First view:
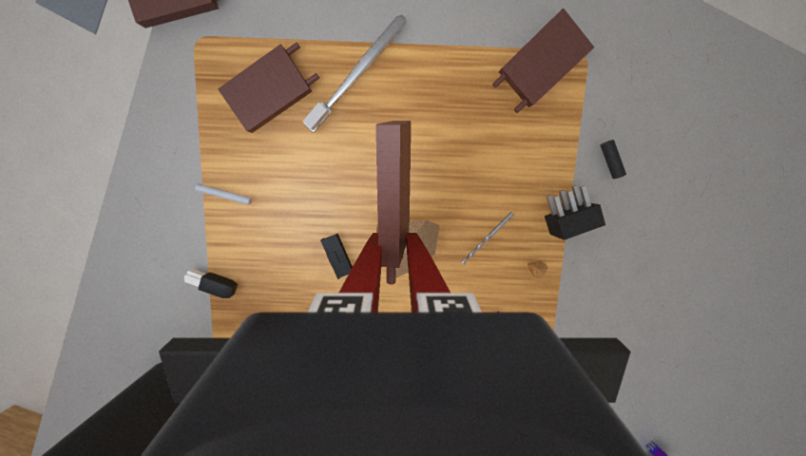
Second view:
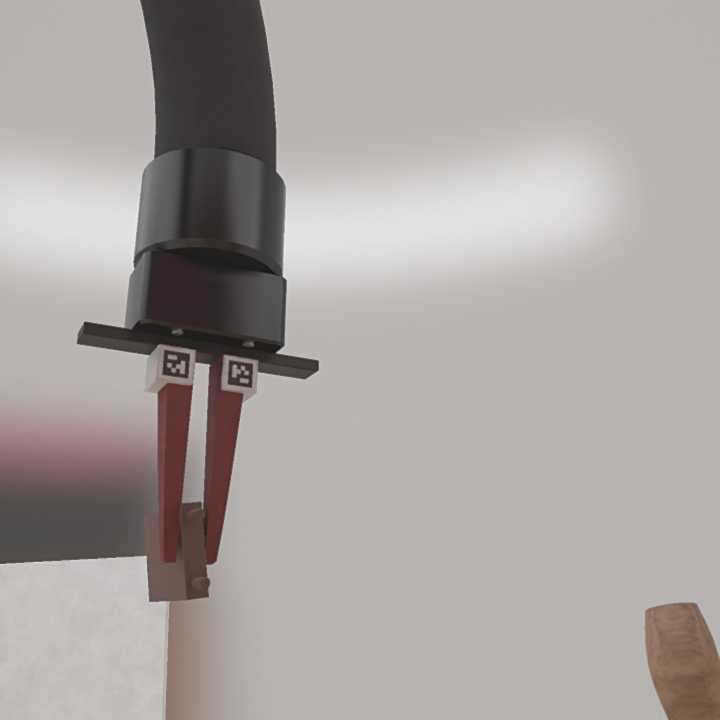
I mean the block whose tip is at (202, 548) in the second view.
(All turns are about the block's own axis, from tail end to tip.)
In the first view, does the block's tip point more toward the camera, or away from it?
Away

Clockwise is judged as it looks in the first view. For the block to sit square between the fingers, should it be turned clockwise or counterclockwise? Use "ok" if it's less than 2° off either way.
Counterclockwise

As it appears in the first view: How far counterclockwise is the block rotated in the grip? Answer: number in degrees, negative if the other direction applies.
-9

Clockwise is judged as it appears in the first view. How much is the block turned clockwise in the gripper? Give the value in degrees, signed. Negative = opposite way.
9
